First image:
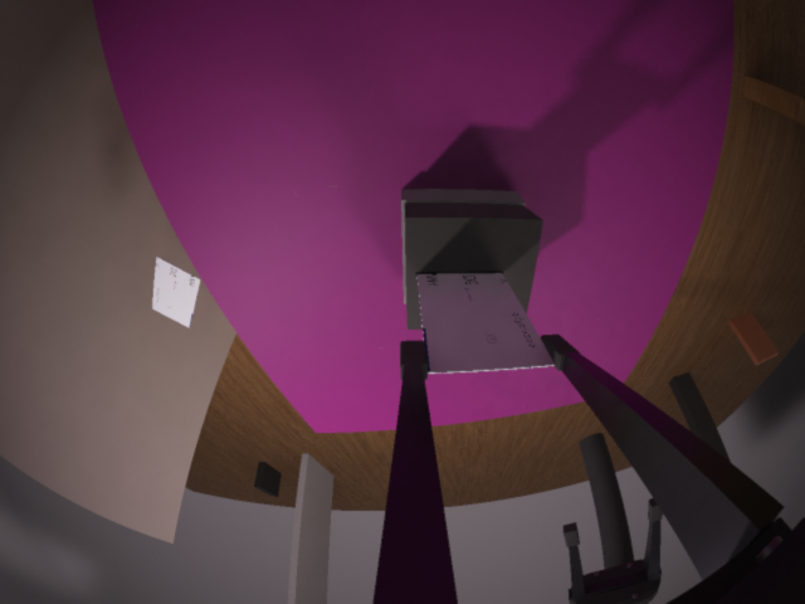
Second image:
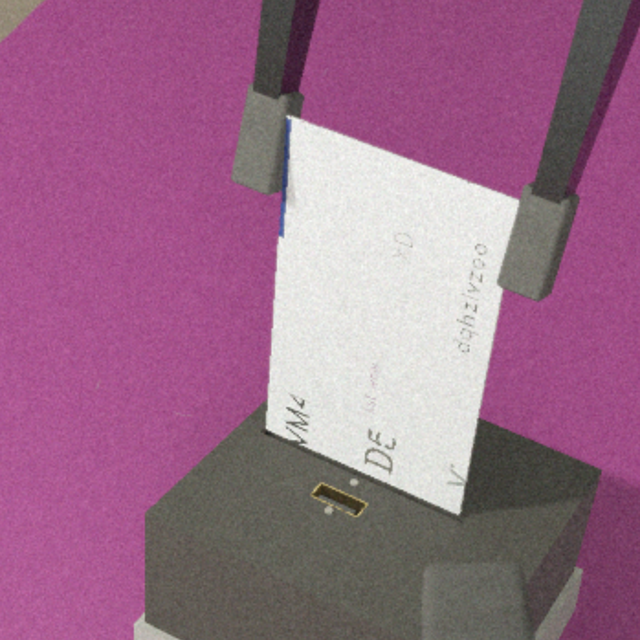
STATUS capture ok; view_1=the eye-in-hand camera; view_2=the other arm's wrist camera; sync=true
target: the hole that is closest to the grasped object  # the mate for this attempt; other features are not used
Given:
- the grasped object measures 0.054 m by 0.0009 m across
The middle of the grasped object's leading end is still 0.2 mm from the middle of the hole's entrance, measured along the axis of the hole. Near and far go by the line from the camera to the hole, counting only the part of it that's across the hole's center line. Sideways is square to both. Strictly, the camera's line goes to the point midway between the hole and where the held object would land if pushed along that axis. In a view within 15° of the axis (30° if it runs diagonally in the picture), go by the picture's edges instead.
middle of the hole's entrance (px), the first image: (461, 273)
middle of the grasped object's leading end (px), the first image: (460, 274)
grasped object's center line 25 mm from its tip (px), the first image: (467, 294)
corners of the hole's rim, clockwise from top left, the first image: (416, 272), (504, 271), (503, 275), (416, 276)
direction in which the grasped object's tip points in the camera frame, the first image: [-0.02, -0.53, 0.85]
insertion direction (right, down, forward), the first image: [-0.02, -0.53, 0.85]
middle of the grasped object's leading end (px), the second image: (361, 470)
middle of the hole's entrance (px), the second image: (363, 472)
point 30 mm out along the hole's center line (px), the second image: (376, 375)
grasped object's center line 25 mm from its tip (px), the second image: (371, 390)
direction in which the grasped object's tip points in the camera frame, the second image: [-0.13, 0.77, 0.62]
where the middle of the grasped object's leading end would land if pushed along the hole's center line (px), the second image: (360, 471)
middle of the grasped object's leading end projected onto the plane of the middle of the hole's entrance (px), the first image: (460, 274)
